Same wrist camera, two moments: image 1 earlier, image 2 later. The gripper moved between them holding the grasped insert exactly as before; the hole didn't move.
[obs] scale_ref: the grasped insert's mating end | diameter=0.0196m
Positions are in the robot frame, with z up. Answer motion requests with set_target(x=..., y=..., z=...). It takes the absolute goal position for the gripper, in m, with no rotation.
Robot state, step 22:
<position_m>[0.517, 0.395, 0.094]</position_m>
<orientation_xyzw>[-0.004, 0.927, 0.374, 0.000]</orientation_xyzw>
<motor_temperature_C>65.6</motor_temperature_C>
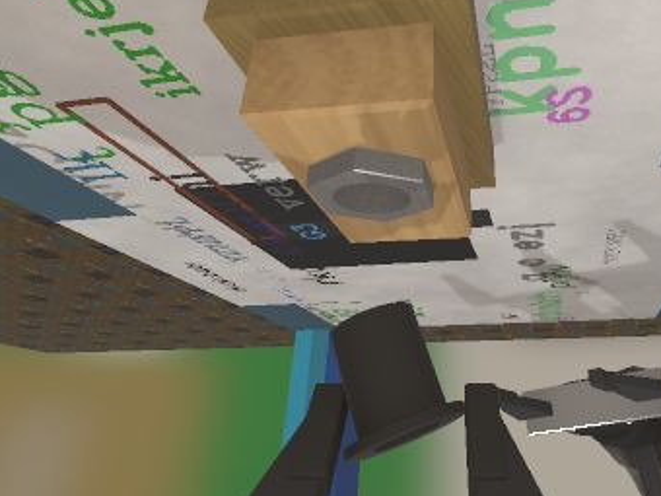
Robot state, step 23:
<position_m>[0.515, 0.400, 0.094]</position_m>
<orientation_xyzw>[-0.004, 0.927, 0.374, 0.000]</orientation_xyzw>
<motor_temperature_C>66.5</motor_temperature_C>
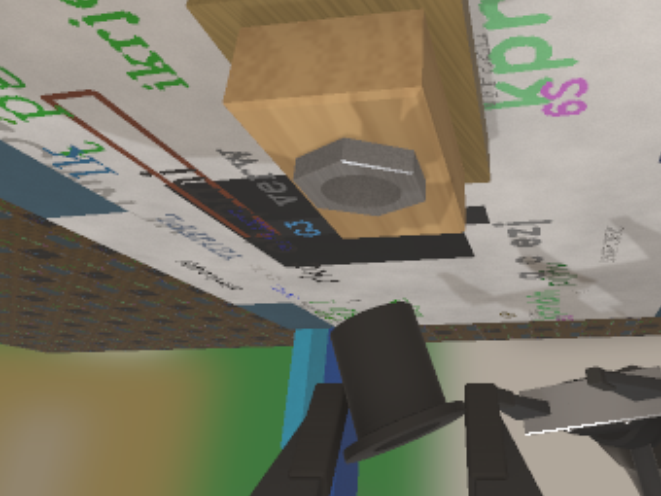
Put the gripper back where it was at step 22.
set_target(x=0.517, y=0.395, z=0.094)
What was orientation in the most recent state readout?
[-0.004, 0.927, 0.374, 0.000]
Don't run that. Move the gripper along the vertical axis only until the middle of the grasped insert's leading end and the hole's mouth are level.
set_target(x=0.515, y=0.400, z=0.062)
